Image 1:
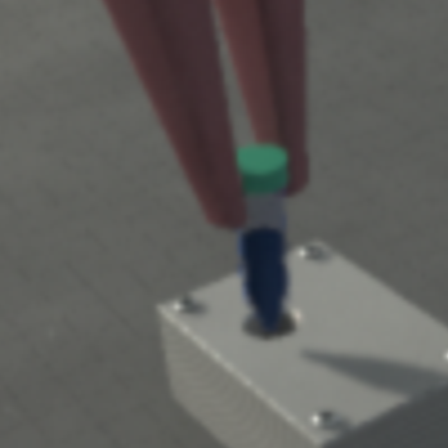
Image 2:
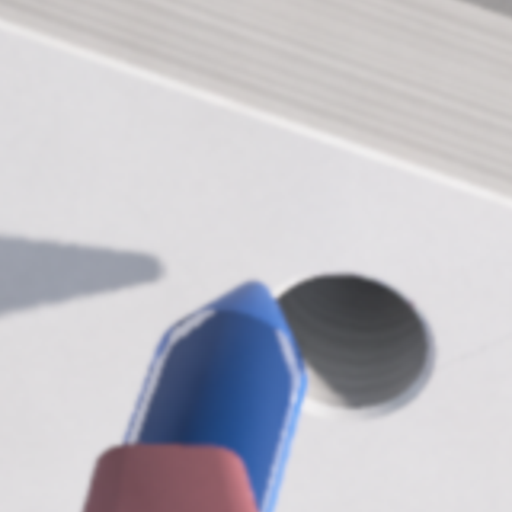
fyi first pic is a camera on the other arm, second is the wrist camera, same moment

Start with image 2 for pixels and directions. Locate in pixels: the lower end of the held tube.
(254, 295)
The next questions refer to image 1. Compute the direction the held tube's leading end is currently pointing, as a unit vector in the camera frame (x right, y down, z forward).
[-0.02, 0.77, 0.64]
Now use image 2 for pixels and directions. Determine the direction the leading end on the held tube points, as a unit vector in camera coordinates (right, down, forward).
[0.21, -0.54, 0.82]
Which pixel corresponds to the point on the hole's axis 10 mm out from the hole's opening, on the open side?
(327, 426)
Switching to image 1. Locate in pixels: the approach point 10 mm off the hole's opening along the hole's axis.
(267, 286)
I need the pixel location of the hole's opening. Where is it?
(271, 322)
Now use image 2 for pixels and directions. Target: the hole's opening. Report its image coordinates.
(343, 347)
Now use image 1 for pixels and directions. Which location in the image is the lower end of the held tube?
(270, 329)
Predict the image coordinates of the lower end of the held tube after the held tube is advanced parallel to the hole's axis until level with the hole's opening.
(272, 345)
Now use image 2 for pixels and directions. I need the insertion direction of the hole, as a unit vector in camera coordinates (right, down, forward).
[0.18, -0.54, 0.82]
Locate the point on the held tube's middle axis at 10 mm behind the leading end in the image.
(229, 374)
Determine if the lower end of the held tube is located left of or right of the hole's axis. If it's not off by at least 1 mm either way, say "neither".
Left
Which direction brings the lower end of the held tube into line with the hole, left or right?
Right
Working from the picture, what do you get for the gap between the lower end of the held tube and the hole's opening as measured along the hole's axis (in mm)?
4.4
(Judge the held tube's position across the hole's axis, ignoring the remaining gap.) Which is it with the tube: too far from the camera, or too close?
Too close to the camera, 6.1 mm.
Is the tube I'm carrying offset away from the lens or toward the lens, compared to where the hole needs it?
It's offset toward the lens.
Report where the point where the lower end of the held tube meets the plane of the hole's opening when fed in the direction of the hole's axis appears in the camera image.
(262, 262)
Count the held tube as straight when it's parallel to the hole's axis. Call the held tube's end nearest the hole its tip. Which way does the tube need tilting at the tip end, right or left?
Left
